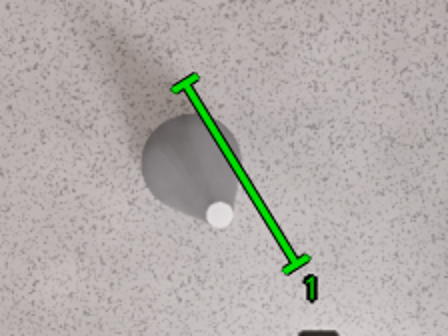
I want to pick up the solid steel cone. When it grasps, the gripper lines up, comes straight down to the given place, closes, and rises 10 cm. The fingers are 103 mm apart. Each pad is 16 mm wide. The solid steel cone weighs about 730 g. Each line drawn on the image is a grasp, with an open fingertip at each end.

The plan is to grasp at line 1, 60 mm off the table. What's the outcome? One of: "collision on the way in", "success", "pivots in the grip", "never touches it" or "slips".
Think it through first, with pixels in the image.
Open fingertips: (185, 83) and (296, 264)
Way in: clear.
The fingers overlap it by 10 mm from their tips.
They meet a corner or a slope.
That's too steep for friction to hold.
Answer: slips
